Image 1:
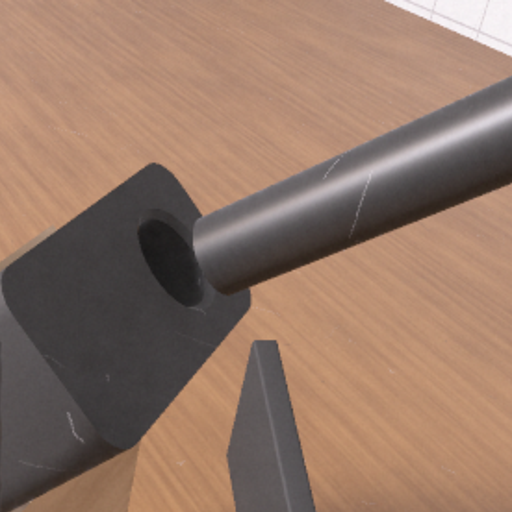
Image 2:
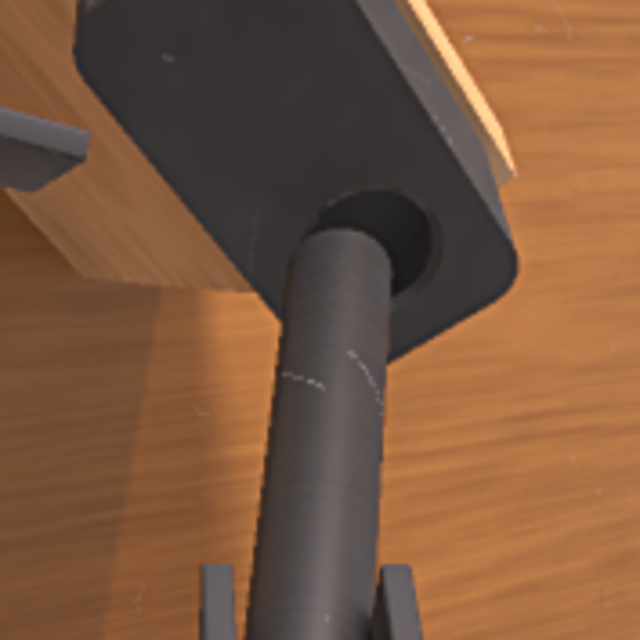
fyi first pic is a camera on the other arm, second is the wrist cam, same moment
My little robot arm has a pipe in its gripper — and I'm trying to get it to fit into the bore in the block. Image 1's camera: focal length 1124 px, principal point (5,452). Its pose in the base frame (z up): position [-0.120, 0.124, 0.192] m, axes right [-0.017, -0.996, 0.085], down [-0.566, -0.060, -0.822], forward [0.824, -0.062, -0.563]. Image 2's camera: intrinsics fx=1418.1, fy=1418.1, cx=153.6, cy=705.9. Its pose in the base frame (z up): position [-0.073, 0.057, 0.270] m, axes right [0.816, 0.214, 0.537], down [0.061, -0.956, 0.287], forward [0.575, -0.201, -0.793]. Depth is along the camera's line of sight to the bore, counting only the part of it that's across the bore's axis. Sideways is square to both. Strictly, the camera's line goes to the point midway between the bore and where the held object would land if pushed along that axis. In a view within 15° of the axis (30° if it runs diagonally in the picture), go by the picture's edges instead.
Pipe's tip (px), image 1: (216,256)
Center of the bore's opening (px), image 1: (177,258)
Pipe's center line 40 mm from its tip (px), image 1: (452,155)
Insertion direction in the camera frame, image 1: [-0.66, 0.38, 0.65]
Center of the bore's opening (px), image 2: (370,253)
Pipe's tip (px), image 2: (339,274)
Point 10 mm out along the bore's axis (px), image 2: (377,294)
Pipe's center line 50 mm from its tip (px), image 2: (315,548)
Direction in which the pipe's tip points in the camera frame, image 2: [0.13, -0.80, 0.59]
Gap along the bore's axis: 9.0 mm
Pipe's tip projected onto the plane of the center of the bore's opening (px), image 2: (333,237)
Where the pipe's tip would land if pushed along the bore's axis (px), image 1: (175,281)
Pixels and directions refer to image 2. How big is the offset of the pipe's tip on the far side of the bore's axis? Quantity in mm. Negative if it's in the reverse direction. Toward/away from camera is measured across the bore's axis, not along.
-3.7
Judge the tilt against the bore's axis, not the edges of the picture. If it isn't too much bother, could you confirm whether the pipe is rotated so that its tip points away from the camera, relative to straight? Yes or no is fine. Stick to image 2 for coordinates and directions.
No
